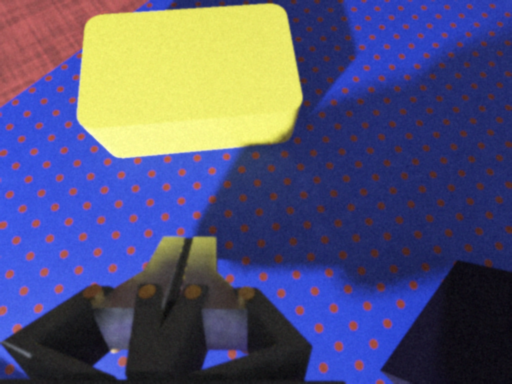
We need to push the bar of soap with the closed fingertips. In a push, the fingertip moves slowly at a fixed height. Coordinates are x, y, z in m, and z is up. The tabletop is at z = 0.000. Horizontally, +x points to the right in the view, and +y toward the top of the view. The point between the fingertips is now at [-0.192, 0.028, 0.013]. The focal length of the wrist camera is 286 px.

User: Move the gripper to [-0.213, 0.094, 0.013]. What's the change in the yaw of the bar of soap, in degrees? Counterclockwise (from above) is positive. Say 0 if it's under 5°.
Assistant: -18

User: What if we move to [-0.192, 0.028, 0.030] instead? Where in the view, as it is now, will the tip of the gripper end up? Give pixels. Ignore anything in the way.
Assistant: [182, 253]
